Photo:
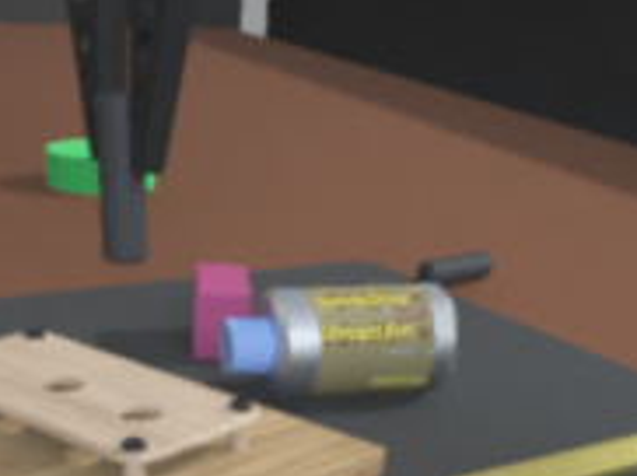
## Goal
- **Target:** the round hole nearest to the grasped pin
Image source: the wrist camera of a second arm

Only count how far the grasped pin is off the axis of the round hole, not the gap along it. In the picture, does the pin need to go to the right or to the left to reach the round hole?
It needs to go to the right.
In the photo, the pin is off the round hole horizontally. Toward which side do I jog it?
The right side
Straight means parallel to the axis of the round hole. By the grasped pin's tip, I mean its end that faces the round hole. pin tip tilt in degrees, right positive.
2
